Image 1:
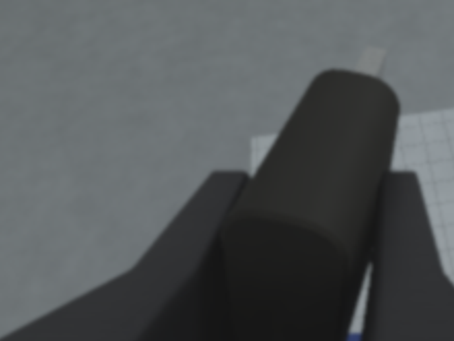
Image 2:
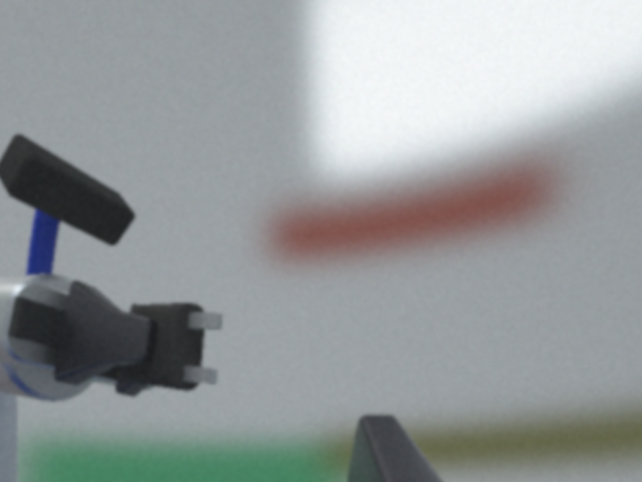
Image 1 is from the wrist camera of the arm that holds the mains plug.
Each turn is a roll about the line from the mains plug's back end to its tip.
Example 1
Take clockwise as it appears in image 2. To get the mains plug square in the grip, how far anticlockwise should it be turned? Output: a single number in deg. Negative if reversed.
-8.1
